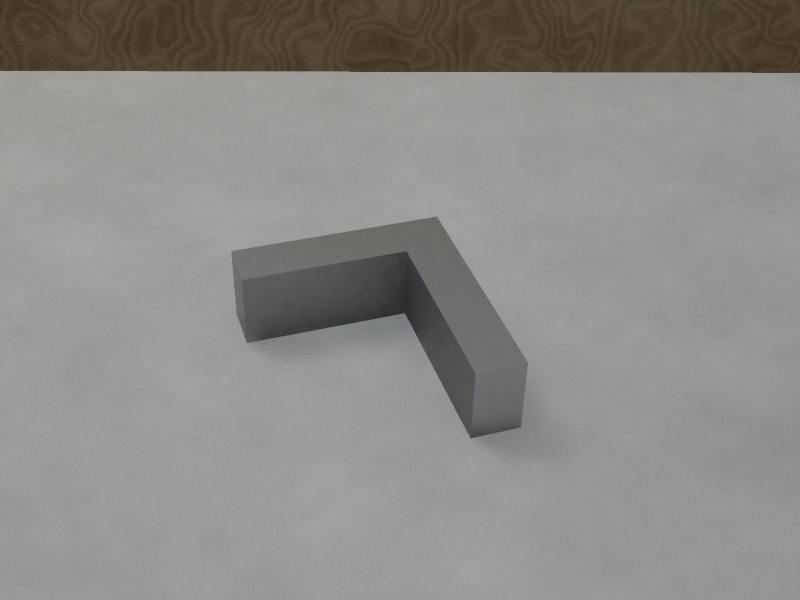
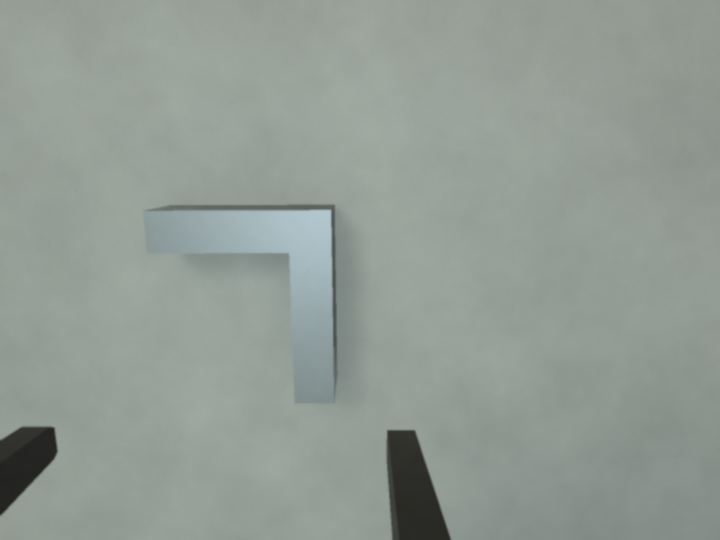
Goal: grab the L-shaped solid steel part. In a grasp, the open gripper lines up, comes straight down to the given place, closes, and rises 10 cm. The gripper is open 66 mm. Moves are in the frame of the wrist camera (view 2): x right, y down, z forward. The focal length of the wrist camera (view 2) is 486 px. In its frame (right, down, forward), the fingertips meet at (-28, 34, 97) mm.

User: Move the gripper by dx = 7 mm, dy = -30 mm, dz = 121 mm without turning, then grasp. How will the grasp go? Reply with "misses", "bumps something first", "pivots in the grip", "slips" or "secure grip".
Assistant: misses
